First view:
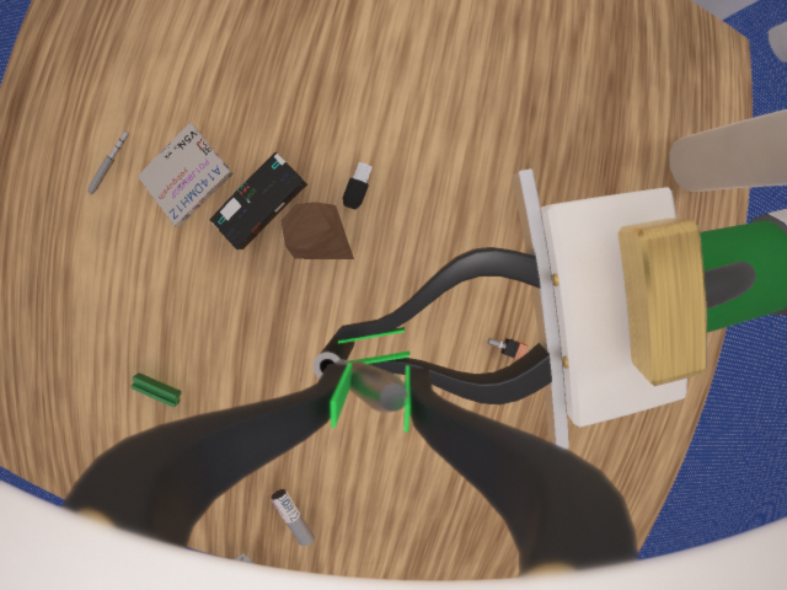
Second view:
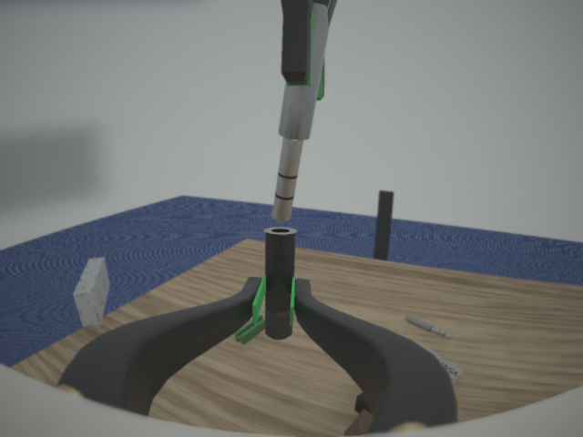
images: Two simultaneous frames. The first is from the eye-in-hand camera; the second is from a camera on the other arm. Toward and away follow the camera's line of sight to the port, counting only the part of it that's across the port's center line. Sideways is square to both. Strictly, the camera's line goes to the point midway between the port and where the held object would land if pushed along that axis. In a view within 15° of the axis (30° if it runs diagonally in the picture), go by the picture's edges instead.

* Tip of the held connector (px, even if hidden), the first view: (341, 367)
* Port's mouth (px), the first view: (327, 366)
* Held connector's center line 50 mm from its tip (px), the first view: (372, 385)
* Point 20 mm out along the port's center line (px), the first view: (317, 383)
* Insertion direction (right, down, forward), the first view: [0.03, -0.13, 0.99]
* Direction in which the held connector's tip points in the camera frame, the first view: [-0.28, 0.07, 0.96]
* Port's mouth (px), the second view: (280, 230)
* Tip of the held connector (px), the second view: (280, 218)
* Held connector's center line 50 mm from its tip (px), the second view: (304, 70)
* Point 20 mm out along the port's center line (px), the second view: (281, 176)
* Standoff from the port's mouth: 5.8 mm
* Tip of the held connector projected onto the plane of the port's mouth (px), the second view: (280, 234)
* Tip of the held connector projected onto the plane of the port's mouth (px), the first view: (343, 363)
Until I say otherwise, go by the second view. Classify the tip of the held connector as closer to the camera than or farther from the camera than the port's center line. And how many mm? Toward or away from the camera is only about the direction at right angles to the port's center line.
Closer, 6.6 mm
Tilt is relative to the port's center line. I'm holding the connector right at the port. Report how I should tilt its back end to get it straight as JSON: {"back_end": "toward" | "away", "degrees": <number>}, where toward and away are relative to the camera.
{"back_end": "away", "degrees": 21}
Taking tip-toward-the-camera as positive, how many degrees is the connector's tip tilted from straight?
-21 degrees
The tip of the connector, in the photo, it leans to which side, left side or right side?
left
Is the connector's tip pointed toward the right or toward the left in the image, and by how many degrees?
Toward the left, 6°
